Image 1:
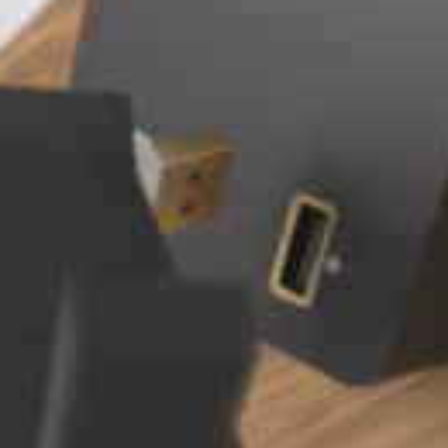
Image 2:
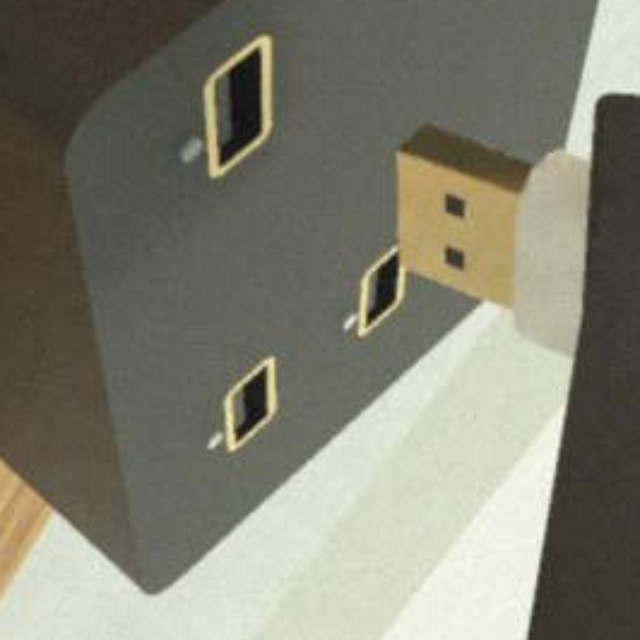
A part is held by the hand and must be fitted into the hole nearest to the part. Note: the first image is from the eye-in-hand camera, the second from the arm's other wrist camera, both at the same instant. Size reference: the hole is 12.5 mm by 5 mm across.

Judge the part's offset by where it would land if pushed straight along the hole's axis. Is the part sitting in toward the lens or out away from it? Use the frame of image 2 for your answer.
out

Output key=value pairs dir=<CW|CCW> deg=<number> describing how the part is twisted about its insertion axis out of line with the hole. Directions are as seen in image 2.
dir=CW deg=15

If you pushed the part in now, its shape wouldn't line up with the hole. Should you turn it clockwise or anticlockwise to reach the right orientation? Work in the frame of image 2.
Turn it anticlockwise.

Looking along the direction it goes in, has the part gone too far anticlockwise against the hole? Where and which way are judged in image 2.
No

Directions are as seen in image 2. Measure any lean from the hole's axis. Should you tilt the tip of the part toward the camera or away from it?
toward

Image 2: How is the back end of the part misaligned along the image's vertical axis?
Tilted up

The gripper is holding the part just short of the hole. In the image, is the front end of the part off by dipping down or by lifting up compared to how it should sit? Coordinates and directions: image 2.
down
